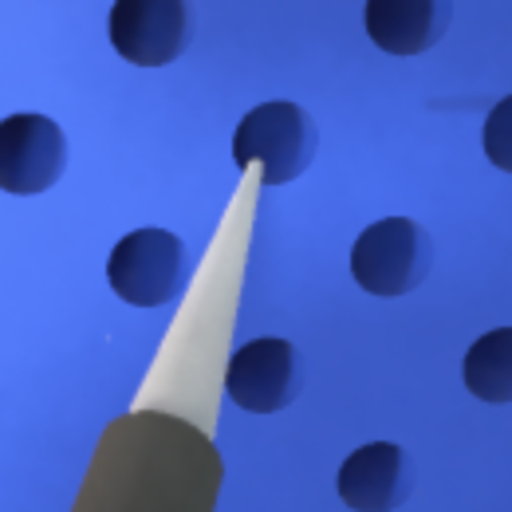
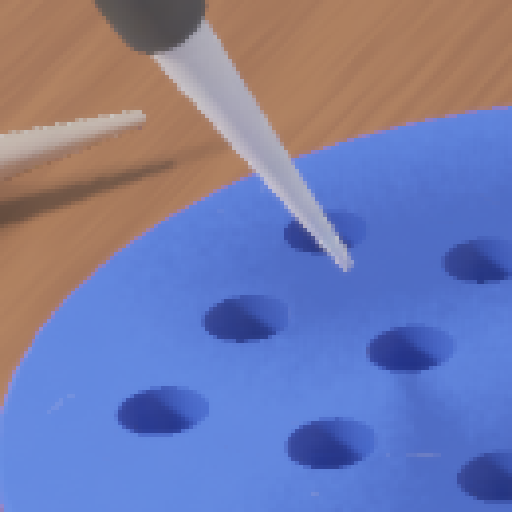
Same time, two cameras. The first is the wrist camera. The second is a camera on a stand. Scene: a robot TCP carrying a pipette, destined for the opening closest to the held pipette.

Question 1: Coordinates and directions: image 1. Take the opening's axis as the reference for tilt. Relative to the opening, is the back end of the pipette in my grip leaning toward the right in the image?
No
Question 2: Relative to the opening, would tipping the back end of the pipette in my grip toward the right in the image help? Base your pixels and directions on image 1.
Yes
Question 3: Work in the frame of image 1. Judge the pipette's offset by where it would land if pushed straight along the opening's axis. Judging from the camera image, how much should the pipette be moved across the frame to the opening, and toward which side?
6.2 mm toward the right
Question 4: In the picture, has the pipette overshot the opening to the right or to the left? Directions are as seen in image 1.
It has overshot to the left.
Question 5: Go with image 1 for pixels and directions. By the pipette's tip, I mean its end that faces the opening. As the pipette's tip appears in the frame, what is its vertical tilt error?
Tip tilted up
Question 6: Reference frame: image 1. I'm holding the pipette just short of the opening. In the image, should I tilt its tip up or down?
Down
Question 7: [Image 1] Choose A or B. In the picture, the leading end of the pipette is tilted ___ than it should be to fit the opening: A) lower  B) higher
B
